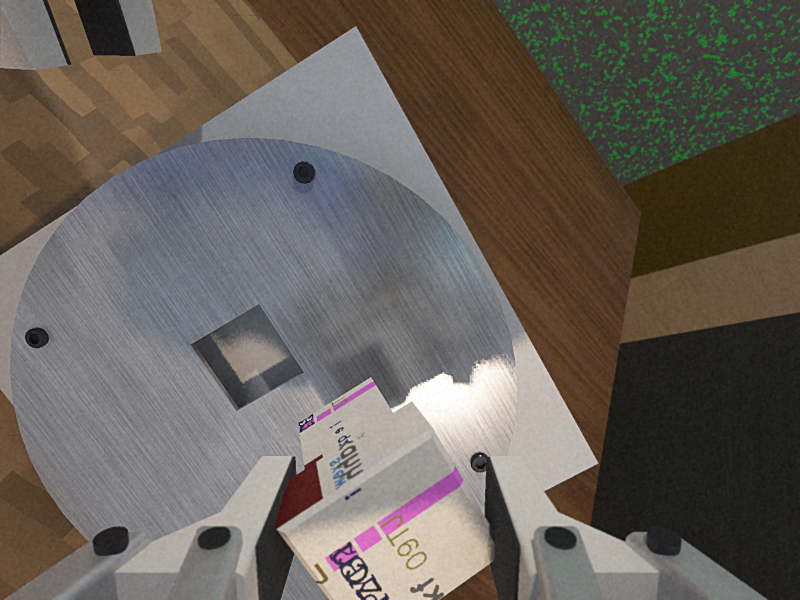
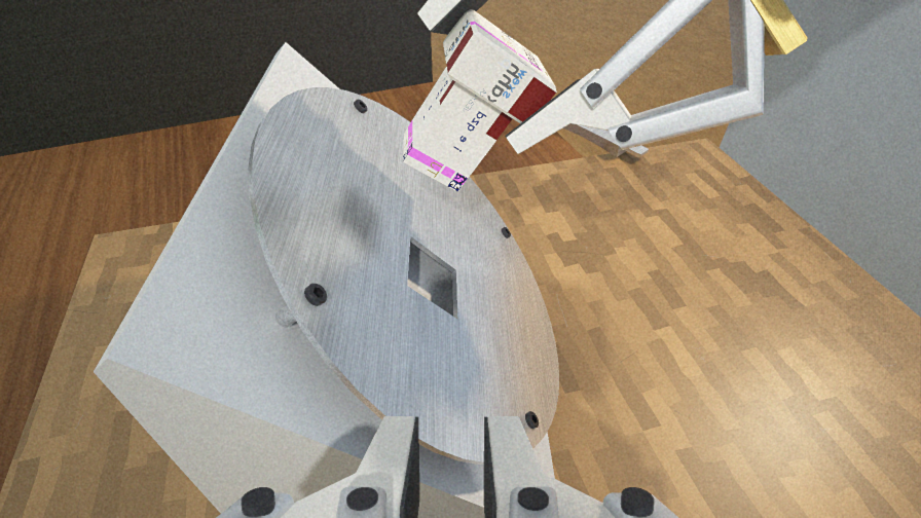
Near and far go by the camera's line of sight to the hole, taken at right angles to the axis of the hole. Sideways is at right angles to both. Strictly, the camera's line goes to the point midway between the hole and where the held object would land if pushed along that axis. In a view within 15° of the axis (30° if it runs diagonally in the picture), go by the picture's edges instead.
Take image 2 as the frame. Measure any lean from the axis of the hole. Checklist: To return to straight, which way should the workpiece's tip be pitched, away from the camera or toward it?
The tip should be pitched 1.6° toward the camera.
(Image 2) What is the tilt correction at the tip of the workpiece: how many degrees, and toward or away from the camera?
1.6° toward the camera
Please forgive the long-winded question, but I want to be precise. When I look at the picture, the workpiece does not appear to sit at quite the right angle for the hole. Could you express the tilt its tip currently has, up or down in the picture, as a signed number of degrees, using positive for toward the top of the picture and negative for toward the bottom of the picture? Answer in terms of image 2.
-14.4°
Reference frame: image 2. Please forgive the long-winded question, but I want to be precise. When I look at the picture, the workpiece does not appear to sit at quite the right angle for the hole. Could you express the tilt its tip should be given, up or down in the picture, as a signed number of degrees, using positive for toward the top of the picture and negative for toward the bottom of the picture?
+14.4°
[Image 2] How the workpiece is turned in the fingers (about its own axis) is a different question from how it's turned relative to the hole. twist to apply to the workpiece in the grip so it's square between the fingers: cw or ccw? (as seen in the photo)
cw
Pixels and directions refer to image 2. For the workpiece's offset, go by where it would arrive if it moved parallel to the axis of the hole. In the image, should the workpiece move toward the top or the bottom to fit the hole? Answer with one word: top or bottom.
bottom
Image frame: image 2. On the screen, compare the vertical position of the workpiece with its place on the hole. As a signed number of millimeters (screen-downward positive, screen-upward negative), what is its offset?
-33.7 mm
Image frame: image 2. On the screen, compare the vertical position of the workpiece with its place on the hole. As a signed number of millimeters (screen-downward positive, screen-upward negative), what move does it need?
+33.7 mm
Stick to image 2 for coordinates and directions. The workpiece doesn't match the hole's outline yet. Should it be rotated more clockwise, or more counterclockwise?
It should be rotated more counterclockwise.
